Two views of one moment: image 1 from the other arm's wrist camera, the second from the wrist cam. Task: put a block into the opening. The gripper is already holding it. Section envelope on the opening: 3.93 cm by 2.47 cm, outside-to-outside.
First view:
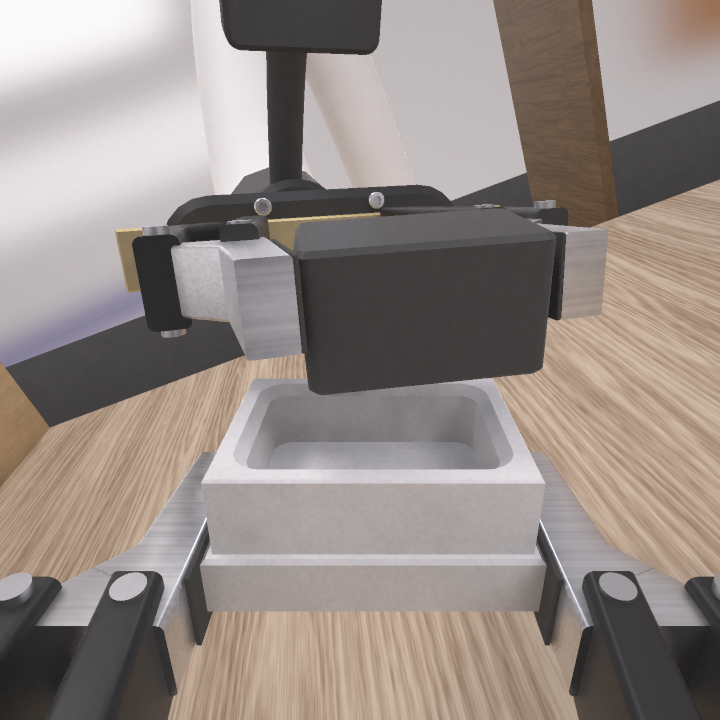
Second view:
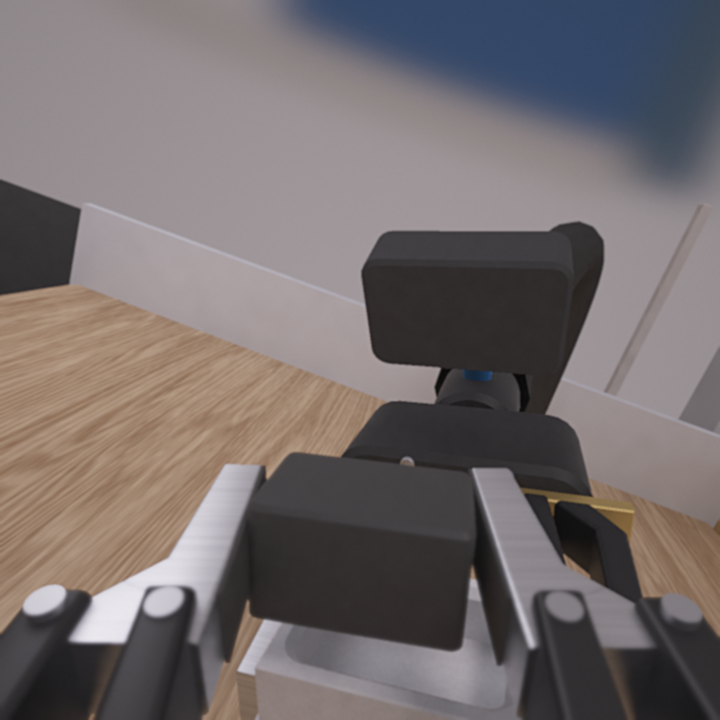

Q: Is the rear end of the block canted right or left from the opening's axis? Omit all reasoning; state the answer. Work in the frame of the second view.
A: right

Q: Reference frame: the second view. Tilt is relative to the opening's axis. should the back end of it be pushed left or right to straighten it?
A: left

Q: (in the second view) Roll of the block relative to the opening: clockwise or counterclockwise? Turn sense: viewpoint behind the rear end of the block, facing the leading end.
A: counterclockwise

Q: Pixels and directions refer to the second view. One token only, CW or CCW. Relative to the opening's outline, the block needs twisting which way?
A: CW

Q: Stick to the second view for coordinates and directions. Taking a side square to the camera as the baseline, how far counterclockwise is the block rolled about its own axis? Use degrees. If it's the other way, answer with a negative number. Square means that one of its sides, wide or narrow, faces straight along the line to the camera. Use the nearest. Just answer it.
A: -8

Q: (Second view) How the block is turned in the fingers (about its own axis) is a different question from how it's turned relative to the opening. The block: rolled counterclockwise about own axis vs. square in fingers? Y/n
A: no
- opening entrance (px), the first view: (373, 420)
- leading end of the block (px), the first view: (416, 355)
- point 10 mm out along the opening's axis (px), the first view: (373, 366)
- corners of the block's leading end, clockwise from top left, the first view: (312, 341), (495, 324), (539, 372), (314, 396)
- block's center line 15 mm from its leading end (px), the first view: (414, 271)
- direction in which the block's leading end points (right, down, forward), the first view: [0.05, 0.90, 0.43]
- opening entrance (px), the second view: (406, 624)
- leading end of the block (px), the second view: (362, 593)
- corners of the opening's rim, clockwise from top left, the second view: (334, 566), (510, 599), (506, 705), (288, 651)
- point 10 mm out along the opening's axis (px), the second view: (407, 581)
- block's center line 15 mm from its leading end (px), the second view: (366, 521)
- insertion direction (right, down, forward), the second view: [0.01, 0.96, 0.27]
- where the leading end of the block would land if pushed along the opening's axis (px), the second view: (363, 635)
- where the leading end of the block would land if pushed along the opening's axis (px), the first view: (414, 405)

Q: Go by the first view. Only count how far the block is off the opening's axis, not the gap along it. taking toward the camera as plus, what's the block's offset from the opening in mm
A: -5 mm

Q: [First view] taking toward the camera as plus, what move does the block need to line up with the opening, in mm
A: +5 mm
